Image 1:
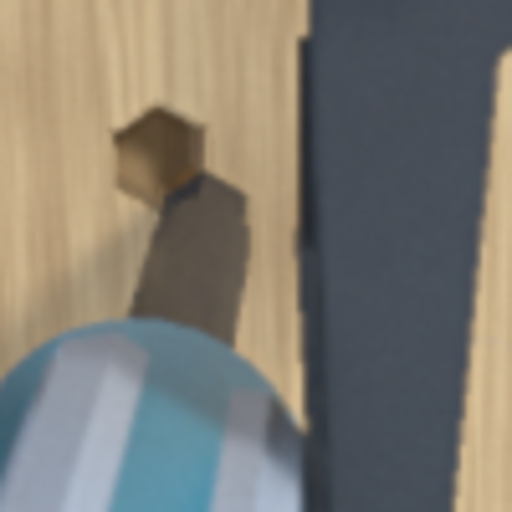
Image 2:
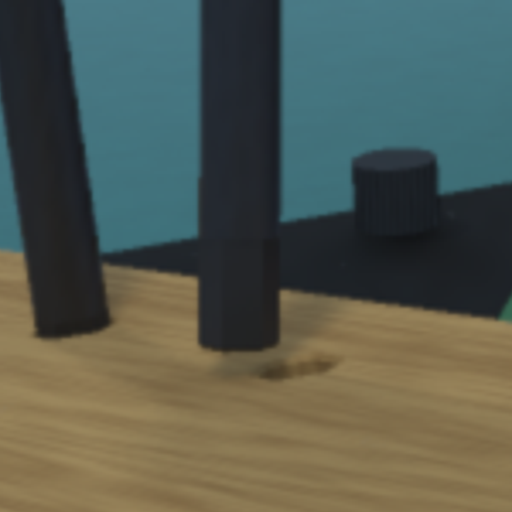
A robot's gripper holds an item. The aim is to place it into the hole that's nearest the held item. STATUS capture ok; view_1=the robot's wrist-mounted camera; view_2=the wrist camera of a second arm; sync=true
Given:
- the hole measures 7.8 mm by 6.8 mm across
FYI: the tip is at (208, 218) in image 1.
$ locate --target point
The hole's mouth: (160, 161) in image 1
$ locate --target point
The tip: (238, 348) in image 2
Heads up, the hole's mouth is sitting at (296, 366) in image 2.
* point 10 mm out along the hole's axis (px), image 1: (175, 188)
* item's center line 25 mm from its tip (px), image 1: (188, 300)
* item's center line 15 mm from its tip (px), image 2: (240, 180)
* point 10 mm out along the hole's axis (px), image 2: (281, 257)
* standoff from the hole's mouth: 2 mm
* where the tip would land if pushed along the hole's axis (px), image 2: (242, 371)
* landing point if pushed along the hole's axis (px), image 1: (204, 212)
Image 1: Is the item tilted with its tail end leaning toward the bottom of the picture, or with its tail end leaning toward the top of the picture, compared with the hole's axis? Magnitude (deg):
0 deg
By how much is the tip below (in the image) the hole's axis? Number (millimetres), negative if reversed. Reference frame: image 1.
4
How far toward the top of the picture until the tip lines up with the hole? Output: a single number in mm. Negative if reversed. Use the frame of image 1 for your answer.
4
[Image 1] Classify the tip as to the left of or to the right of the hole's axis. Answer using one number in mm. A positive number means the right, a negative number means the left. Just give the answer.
3
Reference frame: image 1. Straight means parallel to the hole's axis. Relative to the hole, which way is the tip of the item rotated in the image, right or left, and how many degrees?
Right, 10 degrees
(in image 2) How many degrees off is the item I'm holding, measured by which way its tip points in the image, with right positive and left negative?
-8°
